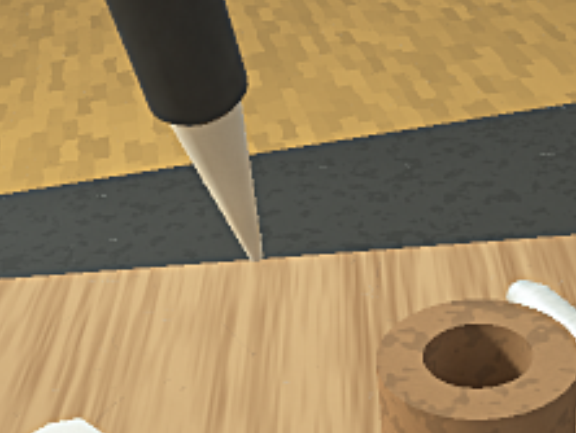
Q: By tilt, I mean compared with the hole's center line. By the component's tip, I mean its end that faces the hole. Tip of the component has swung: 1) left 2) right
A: 2

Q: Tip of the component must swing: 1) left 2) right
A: 1

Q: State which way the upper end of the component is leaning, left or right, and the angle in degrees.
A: Left, 5 degrees

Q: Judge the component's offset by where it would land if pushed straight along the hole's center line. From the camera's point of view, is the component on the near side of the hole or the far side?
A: The far side.

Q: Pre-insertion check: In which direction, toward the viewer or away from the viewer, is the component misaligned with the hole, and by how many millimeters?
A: Away from the viewer, 21.1 mm

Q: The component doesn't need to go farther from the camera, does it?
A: No, it doesn't.

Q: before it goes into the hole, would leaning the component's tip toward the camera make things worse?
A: no

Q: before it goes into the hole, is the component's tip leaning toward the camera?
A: no

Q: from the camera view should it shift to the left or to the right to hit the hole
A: to the right

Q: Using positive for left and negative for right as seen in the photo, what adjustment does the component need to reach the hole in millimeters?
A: -30.6 mm

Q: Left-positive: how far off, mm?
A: 30.6 mm
